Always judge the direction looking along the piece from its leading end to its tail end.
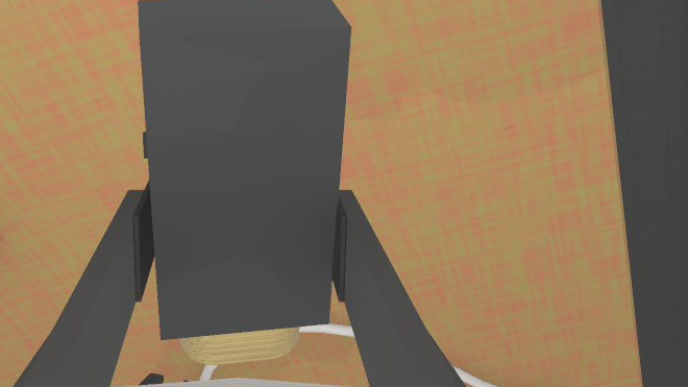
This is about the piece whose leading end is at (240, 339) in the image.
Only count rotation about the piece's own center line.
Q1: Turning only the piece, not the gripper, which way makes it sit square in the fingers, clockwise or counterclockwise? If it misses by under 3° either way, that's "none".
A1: counterclockwise
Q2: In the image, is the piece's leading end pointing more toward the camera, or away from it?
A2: away
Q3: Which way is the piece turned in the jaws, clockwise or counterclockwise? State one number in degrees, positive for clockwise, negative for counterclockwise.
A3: 7.7
